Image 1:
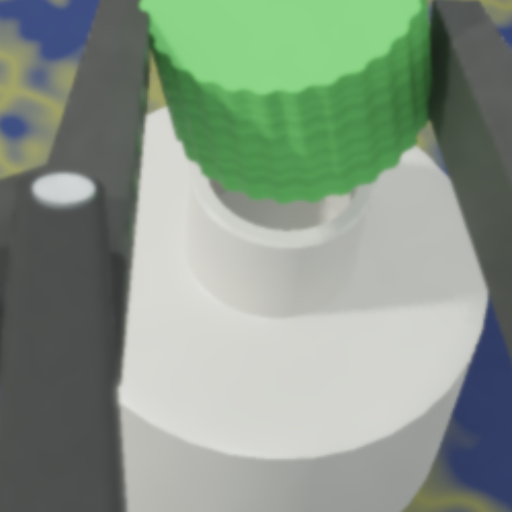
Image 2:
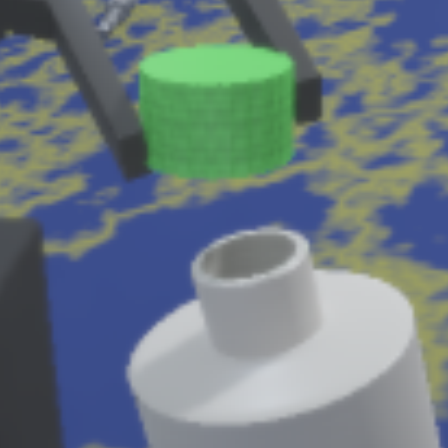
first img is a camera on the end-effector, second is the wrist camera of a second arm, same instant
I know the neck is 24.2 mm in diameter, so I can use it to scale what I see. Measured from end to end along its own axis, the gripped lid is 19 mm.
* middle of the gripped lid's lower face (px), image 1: (300, 96)
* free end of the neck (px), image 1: (282, 167)
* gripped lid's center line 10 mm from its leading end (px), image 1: (290, 38)
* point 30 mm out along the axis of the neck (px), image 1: (306, 5)
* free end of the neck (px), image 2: (248, 255)
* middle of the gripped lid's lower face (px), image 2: (217, 154)
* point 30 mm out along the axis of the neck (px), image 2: (215, 118)
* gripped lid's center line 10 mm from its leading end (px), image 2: (216, 106)
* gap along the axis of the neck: 21 mm
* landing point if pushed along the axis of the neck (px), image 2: (240, 246)
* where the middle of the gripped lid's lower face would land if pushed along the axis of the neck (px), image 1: (284, 201)

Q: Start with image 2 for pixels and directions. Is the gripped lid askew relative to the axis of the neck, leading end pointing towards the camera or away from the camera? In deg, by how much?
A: 2.9° towards

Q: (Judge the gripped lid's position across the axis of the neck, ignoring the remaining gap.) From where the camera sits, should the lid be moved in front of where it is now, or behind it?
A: in front

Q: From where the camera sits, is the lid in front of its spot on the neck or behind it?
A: behind

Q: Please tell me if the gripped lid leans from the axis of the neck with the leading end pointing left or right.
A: left

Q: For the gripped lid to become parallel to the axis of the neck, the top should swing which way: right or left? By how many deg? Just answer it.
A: 11.3° left

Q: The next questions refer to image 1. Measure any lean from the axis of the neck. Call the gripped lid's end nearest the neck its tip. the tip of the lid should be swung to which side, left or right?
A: left

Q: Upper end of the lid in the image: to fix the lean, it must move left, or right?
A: right
